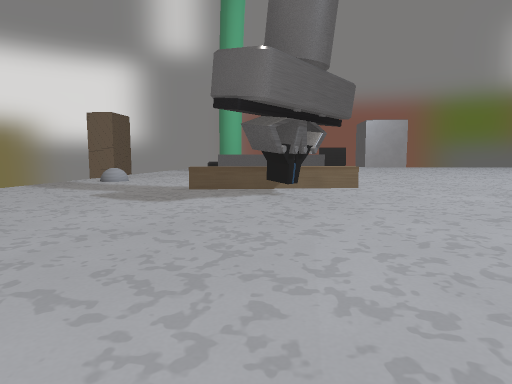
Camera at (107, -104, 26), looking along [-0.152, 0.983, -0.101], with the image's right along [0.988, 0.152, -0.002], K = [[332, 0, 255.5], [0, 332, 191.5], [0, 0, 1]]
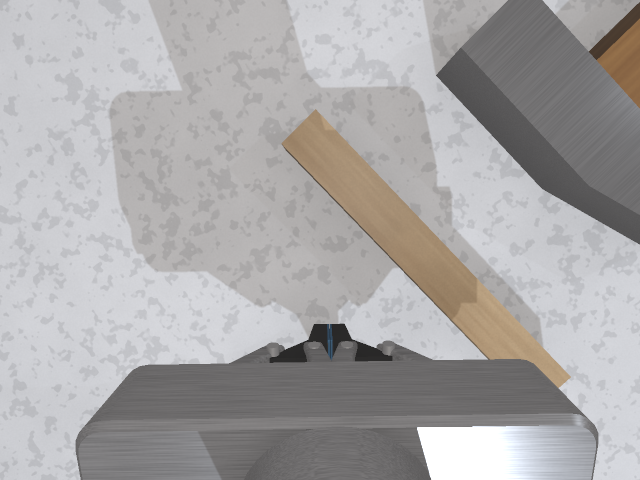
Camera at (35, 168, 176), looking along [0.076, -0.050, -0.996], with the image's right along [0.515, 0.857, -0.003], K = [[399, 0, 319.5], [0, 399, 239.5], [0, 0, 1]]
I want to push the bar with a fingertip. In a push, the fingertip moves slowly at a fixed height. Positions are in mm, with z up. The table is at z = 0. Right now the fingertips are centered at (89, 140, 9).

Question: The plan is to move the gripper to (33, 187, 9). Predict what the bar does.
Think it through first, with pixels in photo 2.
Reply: The push goes from (329, 344) to (358, 174).
In photo 2, it goes mostly up.
The center of mass is at (423, 259).
The push's line passes left of the center of mass.
Pushing up, left of the center of mass, turns it clockwise.
Answer: It slides, and turns clockwise by about 15° (seen from above).
